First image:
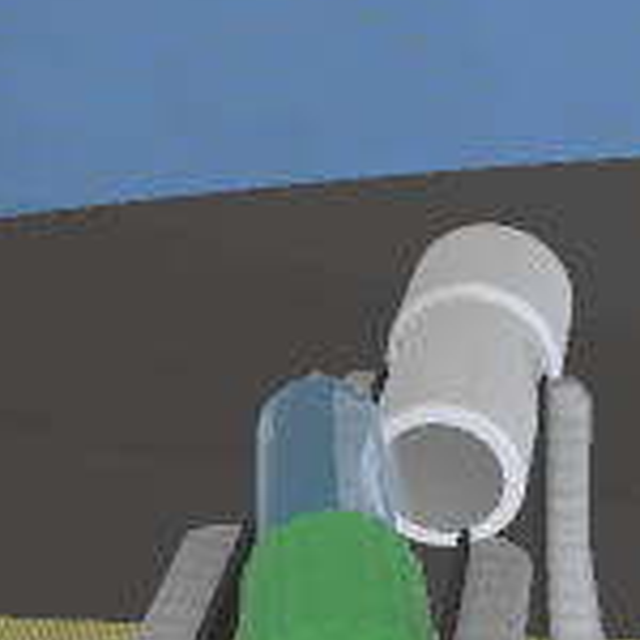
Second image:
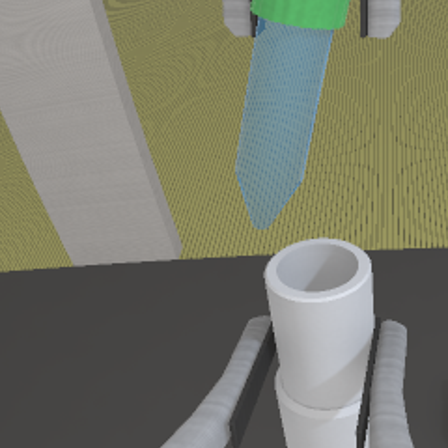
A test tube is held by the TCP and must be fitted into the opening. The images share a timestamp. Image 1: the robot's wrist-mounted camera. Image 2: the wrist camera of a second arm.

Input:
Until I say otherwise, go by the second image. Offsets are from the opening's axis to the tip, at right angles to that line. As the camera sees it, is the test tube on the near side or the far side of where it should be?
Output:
the far side

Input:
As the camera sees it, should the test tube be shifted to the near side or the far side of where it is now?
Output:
the near side

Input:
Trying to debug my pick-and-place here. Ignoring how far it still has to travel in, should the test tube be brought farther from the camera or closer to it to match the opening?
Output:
Closer

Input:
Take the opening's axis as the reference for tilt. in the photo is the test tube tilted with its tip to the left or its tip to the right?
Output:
left

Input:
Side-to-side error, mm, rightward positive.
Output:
-8.1 mm

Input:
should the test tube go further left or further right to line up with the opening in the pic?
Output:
further right
